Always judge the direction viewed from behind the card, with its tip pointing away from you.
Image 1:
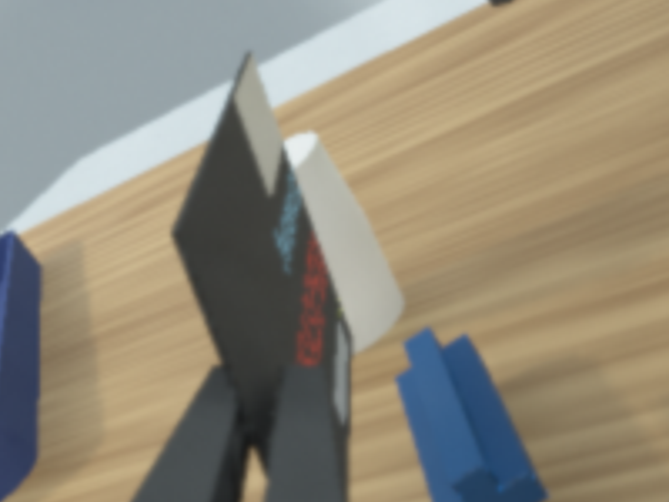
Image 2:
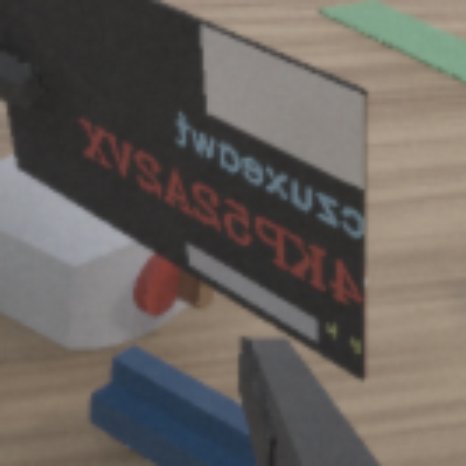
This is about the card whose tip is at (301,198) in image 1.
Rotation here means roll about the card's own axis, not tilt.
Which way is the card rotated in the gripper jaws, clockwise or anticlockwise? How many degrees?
anticlockwise, 18.0°
